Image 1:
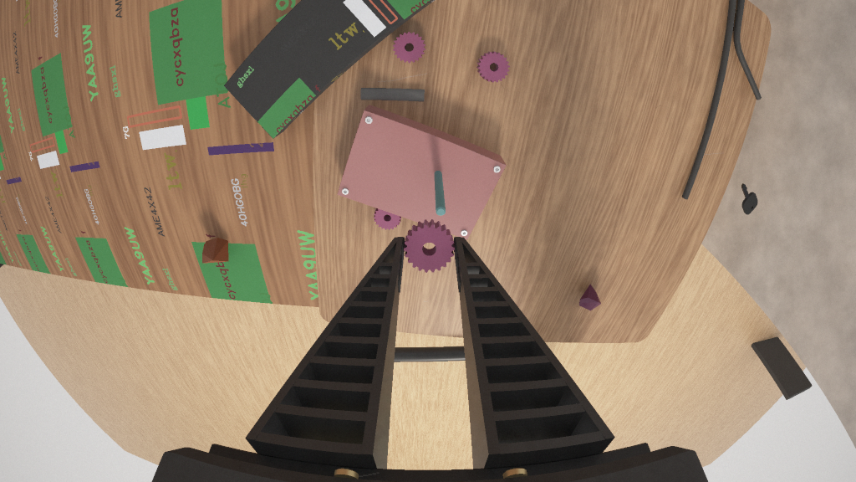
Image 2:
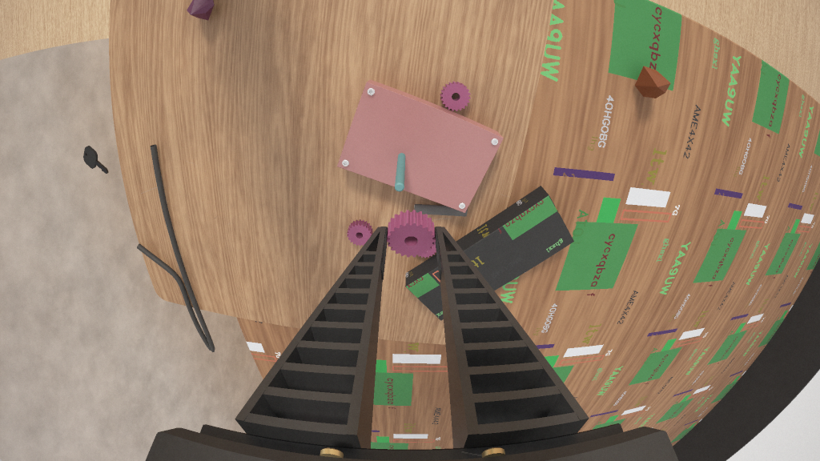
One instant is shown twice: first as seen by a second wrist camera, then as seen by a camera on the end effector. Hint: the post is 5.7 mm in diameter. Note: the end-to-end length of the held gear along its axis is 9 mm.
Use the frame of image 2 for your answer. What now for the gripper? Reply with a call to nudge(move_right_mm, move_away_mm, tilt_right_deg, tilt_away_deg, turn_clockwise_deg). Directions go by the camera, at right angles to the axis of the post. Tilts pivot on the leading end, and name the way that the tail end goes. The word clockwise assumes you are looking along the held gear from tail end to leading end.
nudge(-6.9, -4.0, 0, -14, 0)
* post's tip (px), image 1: (440,211)
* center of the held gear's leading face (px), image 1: (429,242)
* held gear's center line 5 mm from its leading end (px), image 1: (429,246)
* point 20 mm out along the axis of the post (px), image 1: (442,229)
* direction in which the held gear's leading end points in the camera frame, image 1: [0.00, -0.31, 0.95]
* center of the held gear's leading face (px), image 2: (411,227)
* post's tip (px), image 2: (399,187)
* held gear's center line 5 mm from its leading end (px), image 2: (411,234)
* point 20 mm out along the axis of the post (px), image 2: (398,202)
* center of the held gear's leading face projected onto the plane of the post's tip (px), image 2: (410,194)
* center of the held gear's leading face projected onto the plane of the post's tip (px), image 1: (428,205)
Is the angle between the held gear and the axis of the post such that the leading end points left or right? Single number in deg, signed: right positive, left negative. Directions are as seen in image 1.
-1
